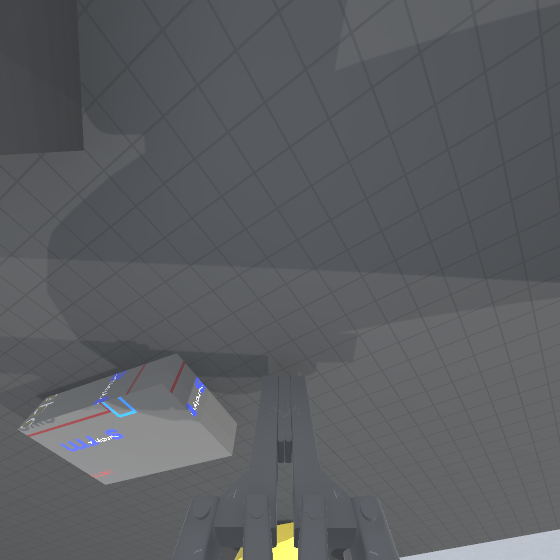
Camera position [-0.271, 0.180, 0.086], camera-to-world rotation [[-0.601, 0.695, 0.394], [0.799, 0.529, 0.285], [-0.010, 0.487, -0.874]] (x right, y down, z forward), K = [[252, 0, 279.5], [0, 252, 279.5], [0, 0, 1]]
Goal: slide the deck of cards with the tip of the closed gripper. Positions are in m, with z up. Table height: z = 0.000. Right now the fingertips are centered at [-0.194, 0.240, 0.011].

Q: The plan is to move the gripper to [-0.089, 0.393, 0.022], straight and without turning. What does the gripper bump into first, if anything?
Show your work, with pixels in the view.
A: Path of the gripper's tip: [284, 387] to [362, 556]
Height above the table: 0.011 m to 0.022 m
Nothing is in the way.
Answer: Nothing
